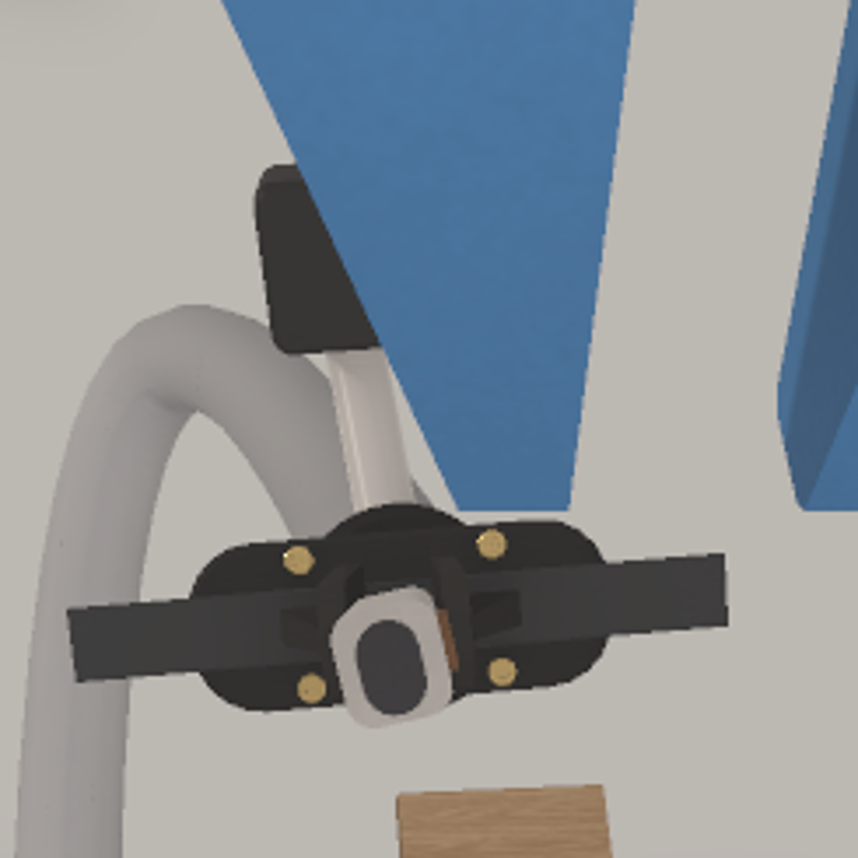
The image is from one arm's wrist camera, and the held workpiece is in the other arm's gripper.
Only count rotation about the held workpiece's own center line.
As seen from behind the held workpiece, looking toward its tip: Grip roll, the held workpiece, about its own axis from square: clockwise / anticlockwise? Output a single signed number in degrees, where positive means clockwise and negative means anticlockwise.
8

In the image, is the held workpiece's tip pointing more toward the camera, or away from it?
toward

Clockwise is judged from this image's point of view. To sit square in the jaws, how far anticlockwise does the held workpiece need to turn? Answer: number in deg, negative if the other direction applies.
-8

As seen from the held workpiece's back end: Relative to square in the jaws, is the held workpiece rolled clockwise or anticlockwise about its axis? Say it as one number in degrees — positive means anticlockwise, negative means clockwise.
-8

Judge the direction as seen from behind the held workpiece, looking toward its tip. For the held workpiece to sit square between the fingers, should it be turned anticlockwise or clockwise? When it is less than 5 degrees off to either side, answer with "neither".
anticlockwise
